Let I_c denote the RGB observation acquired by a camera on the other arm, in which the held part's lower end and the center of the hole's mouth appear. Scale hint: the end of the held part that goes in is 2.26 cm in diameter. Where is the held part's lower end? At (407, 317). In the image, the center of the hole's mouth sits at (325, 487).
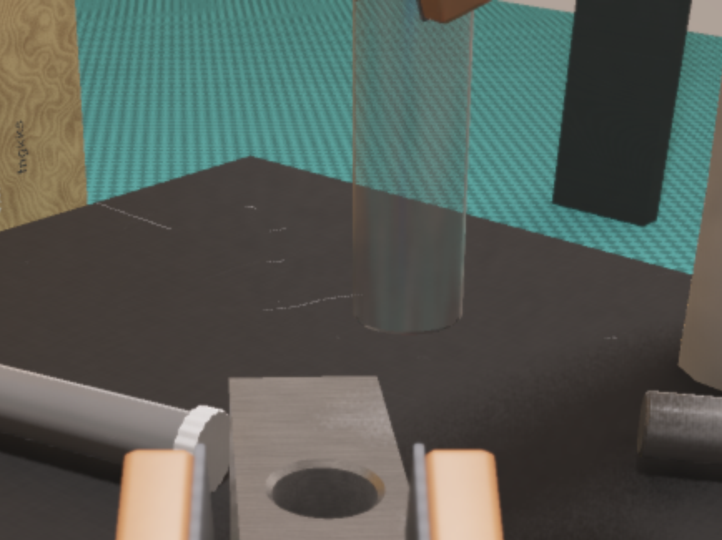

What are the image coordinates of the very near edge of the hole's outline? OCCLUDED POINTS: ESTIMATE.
(322, 515)
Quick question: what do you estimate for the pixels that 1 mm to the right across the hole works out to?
4.6
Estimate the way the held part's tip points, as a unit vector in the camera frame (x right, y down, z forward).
[0.02, 0.89, 0.45]
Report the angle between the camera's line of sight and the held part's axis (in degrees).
70.8
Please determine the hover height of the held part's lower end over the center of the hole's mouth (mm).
39.1
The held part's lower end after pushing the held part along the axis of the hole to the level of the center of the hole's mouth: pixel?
(396, 481)
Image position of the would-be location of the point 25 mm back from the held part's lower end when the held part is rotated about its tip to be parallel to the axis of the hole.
(414, 200)
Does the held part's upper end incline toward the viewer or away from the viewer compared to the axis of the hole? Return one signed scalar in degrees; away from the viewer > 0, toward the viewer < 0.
3.4
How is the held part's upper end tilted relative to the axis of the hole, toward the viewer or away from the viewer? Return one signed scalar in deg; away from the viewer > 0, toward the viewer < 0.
3.4
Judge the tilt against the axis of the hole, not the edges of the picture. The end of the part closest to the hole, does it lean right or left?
It leans right.
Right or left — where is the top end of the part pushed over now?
It is pushed over to the left.
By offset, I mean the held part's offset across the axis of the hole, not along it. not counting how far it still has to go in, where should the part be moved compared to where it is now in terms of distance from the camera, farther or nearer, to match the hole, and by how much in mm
nearer, 4.2 mm
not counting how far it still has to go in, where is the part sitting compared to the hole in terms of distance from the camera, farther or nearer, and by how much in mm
farther, 4.2 mm
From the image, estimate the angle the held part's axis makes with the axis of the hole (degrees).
4.1
